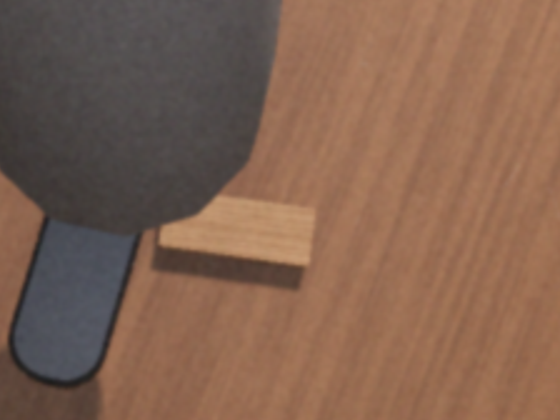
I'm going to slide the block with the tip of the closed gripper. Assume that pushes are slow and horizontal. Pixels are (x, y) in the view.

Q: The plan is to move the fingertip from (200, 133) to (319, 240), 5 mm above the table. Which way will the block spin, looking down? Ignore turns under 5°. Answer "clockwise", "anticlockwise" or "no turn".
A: clockwise
